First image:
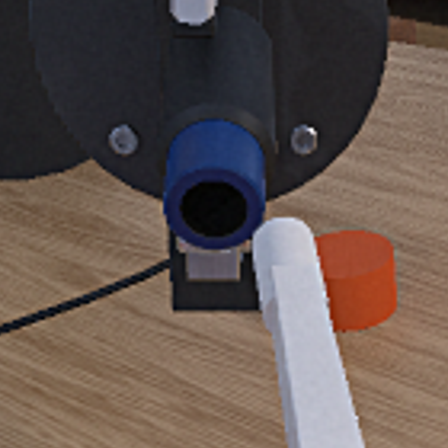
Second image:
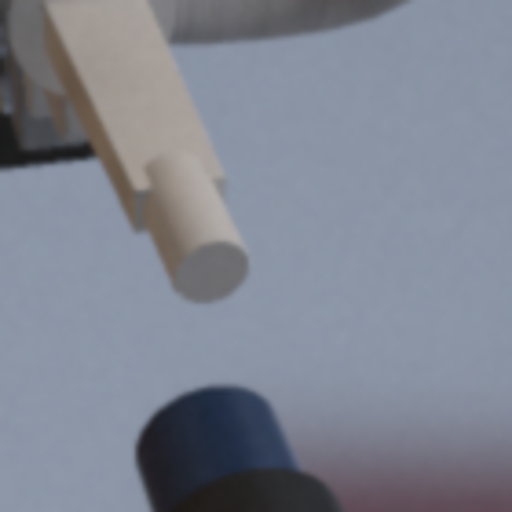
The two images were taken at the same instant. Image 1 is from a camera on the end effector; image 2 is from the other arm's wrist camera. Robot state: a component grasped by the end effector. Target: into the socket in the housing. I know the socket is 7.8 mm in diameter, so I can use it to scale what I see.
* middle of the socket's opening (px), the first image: [214, 210]
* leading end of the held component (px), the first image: [282, 241]
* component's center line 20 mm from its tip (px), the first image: [306, 366]
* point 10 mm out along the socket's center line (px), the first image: [211, 259]
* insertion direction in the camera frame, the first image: [-0.04, -0.70, 0.71]
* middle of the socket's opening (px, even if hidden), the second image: [206, 441]
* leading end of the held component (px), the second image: [212, 273]
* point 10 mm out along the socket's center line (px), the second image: [176, 365]
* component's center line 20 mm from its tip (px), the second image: [147, 135]
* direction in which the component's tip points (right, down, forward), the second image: [0.29, 0.75, -0.60]
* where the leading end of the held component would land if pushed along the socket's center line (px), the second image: [250, 358]
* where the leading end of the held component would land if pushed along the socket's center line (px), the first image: [280, 184]
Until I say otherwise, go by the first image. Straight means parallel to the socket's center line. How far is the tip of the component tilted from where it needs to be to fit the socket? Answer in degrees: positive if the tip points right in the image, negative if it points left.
-6°
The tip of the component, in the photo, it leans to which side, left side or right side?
left
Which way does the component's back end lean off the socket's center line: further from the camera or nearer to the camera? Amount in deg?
further, 3°
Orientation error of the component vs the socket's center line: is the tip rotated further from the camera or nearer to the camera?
nearer
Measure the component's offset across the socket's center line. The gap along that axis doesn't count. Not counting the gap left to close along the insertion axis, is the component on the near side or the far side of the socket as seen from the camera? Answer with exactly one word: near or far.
near
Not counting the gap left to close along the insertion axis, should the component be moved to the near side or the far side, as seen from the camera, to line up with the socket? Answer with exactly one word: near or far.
far
